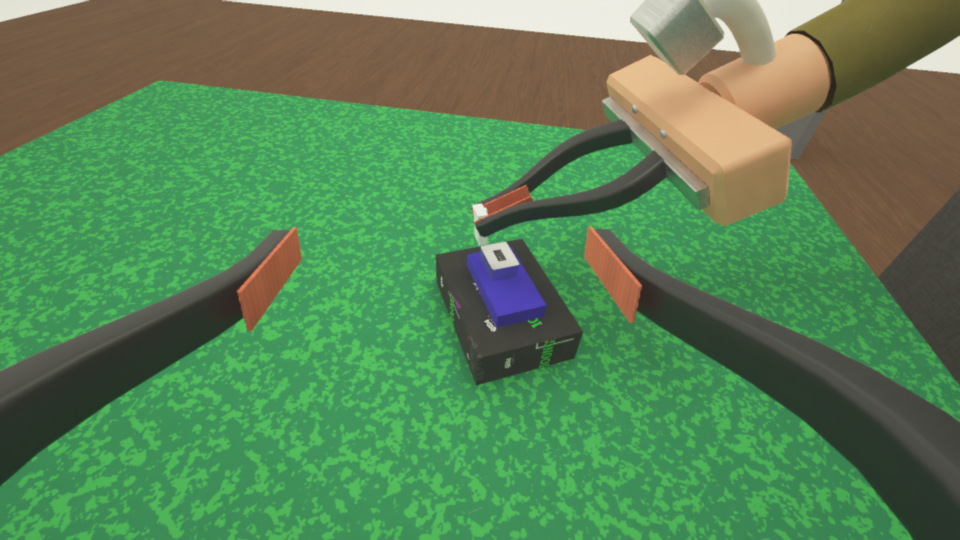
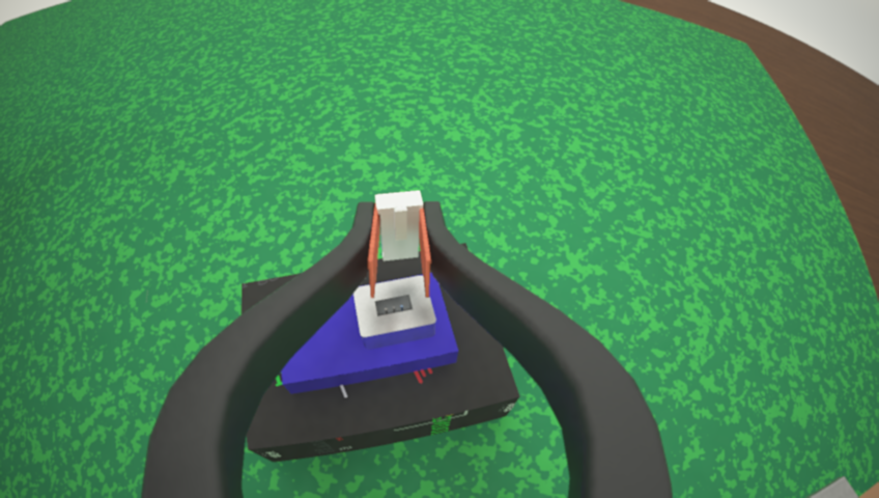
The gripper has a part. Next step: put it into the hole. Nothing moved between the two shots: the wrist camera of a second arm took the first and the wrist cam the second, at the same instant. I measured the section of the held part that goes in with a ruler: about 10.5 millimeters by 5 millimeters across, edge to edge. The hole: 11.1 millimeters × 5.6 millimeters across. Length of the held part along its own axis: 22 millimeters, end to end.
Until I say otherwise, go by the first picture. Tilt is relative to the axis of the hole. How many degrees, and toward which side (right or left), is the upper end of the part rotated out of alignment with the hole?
5° to the left
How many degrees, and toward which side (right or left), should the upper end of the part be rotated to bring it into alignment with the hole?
5° to the right
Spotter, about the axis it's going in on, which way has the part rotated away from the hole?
Clockwise
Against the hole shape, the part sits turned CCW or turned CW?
CW
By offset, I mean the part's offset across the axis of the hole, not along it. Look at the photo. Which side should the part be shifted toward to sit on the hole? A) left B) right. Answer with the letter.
B
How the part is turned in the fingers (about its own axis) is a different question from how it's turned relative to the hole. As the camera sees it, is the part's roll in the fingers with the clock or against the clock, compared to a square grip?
against the clock
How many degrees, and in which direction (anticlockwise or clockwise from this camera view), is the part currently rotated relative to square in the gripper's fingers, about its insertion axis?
7°, anticlockwise
